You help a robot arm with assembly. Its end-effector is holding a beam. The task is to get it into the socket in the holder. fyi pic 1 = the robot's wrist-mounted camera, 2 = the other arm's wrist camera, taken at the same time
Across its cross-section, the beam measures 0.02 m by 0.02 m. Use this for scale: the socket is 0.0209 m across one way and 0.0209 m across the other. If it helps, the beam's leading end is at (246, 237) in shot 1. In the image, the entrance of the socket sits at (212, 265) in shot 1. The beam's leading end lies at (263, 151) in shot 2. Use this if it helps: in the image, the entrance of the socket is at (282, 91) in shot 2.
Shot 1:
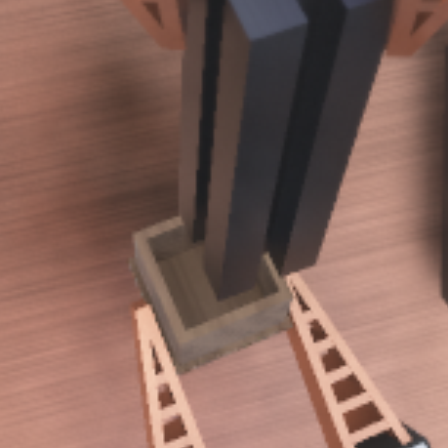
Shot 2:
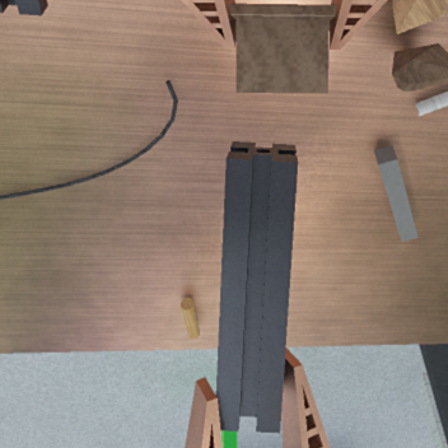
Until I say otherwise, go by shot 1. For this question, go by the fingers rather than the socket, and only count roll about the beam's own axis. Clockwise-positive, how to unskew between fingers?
+26°
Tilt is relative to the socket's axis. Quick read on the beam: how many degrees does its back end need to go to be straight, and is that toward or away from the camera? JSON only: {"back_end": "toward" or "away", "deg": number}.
{"back_end": "toward", "deg": 6}
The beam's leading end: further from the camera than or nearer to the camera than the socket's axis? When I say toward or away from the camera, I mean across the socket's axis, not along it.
further
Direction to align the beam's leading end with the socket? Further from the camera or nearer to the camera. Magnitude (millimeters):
1.1 mm nearer
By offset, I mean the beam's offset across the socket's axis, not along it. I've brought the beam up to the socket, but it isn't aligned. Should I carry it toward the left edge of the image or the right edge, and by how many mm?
The left edge, 5.7 mm
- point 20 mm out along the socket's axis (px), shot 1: (216, 234)
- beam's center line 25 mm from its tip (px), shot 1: (256, 177)
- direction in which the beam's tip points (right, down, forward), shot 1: [-0.06, 0.46, 0.88]
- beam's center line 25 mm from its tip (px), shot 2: (258, 230)
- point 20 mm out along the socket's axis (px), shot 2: (281, 157)
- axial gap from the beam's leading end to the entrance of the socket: 17.7 mm
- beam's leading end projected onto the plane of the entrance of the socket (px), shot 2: (263, 91)
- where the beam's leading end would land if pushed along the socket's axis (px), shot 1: (241, 264)
